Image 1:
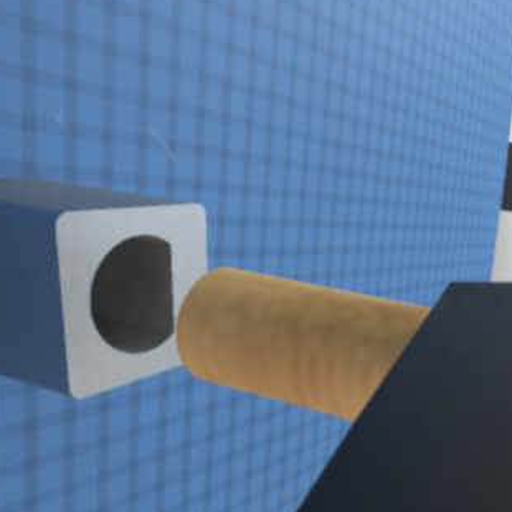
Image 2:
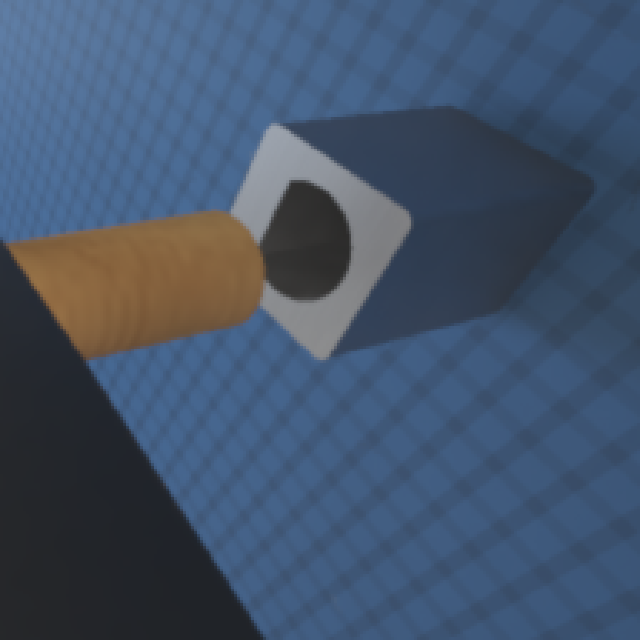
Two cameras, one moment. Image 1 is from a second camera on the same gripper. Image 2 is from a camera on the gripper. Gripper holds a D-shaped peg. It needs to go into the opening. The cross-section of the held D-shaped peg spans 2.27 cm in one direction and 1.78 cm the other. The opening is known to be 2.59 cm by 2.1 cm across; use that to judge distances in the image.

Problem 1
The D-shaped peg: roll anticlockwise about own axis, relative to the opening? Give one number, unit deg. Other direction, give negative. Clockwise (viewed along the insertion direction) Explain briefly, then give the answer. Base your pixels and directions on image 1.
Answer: Across its tip, its midline runs from (206, 276) to (224, 367)
Matched to the opening, that would run from (215, 273) to (216, 371)
So it's rolled about 13° anticlockwise
So: 13

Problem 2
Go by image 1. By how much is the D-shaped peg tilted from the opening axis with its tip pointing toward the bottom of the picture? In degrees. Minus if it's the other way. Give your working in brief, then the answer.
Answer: Tip at (215, 323)
30 mm back along its center line: (345, 353)
If it were straight, that would be at (346, 352)
The difference has a component of 1.2 px toward the bottom of the picture
At about 5.44 px/mm, that's 1.2 / 5.44 = 0.2 mm
Its back end leans asin(0.2 / 30) = 0° that way
So: 0

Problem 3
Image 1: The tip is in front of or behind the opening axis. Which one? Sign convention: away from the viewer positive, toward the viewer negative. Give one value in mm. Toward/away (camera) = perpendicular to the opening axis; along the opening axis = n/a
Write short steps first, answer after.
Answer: Image 1: tip at (215, 323), opening at (143, 295)
Image 2: tip at (223, 268), opening at (296, 241)
Let g be the gap along the axis, d the offset away from image 1's camera, and s the offset downward in image 1
s ≈ 2.4 mm
In image 1 it looks 13.6 mm out along the axis: 0.7 g + 0.72 d - 0.01 s = 13.6
In image 2 it looks 2.5 mm across the axis (down is positive): -0.91 d - 0.42 s = 2.5
Solving: g = 23.4 mm, d = -3.9 mm
So: -3.9

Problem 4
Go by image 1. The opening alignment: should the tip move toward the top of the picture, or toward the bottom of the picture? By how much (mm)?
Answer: Up, 2.4 mm

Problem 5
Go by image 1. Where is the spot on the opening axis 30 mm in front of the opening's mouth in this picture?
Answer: (257, 320)

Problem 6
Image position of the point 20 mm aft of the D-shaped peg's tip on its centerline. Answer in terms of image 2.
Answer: (137, 284)

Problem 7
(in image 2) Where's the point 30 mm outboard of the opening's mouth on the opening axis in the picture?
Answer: (180, 262)

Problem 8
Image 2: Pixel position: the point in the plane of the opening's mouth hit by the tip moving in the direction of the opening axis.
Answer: (314, 250)

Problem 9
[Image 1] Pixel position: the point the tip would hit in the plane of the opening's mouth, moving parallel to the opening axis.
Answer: (126, 302)
